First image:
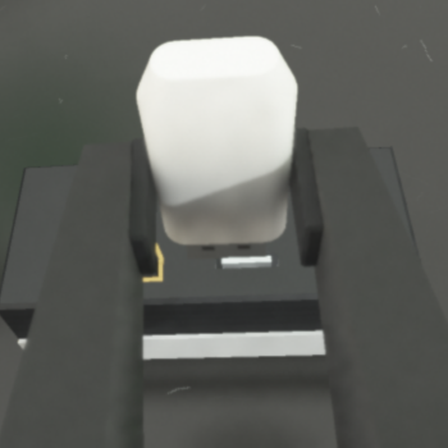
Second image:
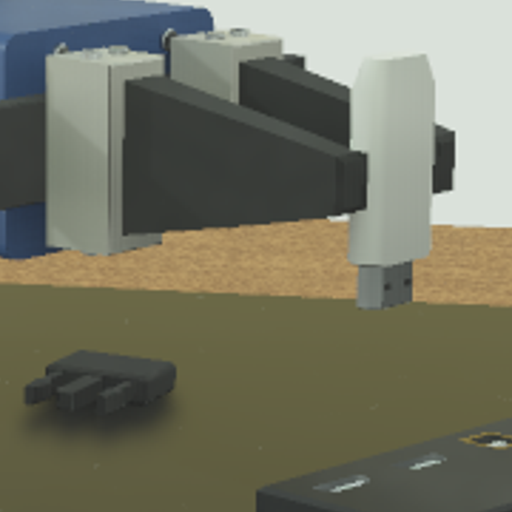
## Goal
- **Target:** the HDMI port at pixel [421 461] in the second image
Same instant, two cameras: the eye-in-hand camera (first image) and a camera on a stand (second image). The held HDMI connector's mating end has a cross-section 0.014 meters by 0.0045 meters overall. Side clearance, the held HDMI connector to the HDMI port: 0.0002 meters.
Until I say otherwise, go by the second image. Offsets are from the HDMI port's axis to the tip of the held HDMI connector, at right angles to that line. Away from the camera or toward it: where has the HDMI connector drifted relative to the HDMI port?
Away from it

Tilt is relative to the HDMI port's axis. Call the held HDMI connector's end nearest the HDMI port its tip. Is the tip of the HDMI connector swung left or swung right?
It's swung right.

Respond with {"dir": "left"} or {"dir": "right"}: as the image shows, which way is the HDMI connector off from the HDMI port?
{"dir": "left"}

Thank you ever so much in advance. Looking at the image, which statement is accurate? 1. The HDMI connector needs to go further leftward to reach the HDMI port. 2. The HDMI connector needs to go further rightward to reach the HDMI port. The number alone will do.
2

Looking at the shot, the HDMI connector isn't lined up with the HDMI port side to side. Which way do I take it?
Right
